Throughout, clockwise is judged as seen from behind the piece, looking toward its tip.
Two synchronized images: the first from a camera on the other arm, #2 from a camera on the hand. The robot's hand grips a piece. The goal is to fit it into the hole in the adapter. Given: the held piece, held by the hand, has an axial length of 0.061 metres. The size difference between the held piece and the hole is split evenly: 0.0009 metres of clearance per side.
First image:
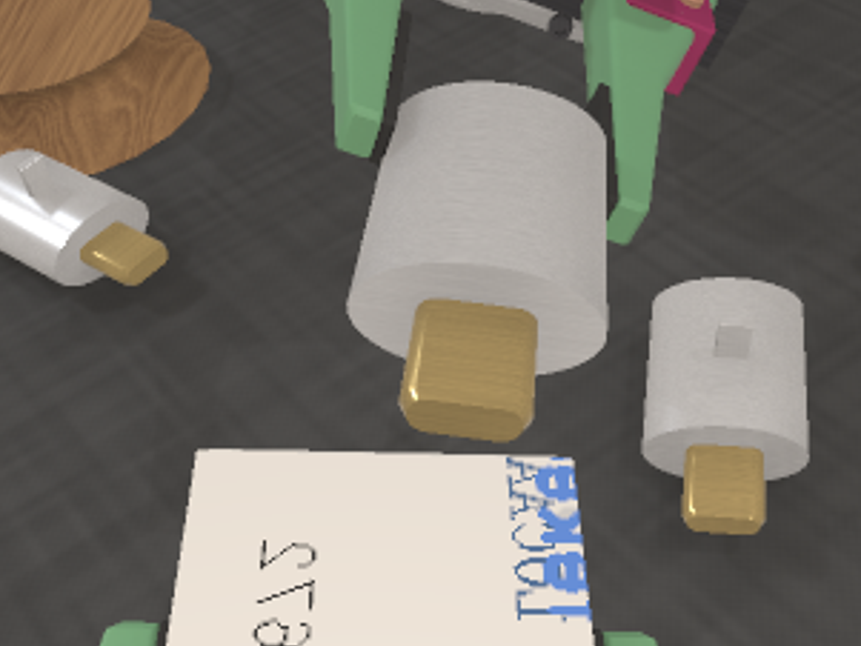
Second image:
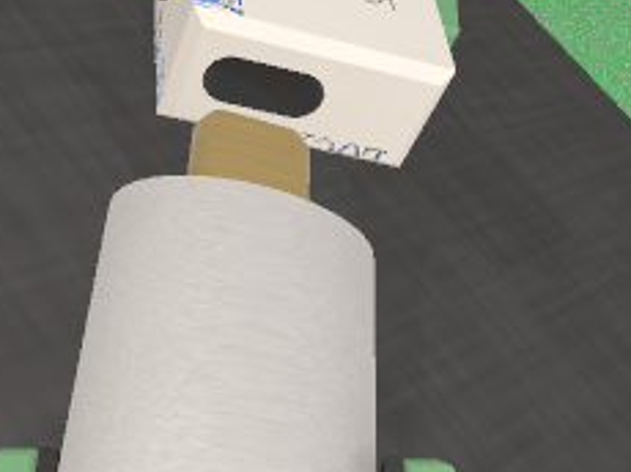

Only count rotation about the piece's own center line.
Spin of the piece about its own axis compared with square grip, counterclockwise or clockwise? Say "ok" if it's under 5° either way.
Clockwise

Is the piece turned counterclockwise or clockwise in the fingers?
Clockwise
